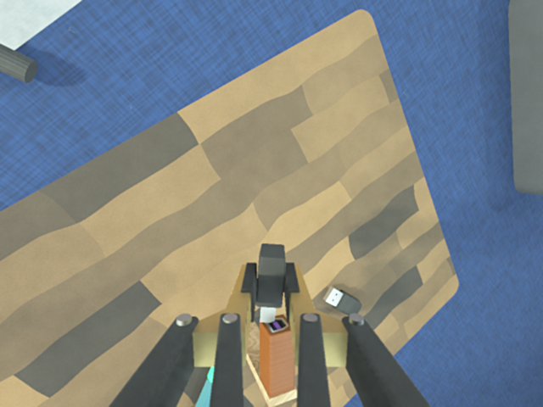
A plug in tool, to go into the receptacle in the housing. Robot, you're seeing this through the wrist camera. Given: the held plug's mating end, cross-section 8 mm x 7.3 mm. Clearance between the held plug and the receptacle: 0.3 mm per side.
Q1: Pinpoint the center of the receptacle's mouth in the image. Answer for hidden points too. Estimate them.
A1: (277, 324)
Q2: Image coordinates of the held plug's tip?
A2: (267, 317)
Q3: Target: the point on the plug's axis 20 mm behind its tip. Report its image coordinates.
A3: (270, 285)
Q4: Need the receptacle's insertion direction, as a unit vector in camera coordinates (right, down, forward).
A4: [0.00, 0.98, 0.19]
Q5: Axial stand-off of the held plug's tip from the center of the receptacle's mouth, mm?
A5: 2.5 mm
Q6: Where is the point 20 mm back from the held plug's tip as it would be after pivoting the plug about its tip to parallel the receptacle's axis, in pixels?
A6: (267, 280)
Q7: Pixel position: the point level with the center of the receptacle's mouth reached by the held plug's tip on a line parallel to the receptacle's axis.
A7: (267, 321)
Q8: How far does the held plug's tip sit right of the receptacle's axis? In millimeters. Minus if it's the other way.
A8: -5.0
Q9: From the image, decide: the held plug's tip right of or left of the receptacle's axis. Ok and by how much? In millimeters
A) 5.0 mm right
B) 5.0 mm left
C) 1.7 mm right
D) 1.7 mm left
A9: B
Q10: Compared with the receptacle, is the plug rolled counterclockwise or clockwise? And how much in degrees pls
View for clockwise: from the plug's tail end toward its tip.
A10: 23° clockwise
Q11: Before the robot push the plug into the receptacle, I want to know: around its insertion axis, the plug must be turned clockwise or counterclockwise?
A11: Counterclockwise
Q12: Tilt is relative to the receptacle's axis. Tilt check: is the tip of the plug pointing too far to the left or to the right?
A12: left
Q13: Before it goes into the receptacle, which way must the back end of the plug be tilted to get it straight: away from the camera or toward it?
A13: The back end must be tilted 11° away from the camera.
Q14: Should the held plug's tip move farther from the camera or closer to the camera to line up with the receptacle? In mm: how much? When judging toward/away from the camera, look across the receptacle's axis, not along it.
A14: 2.3 mm closer
